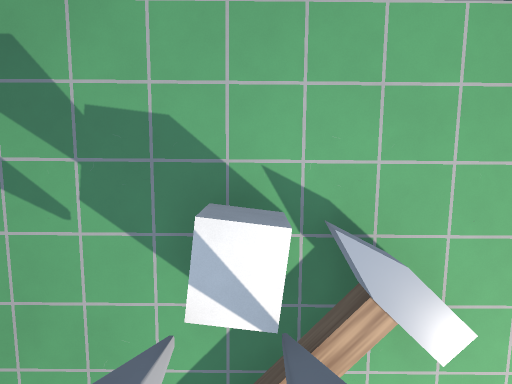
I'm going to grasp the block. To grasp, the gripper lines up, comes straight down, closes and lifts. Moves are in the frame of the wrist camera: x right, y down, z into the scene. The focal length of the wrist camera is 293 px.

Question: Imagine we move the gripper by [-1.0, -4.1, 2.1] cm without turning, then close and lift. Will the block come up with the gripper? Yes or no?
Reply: No

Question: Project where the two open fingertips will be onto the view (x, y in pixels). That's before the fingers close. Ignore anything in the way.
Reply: [167, 261] and [263, 259]
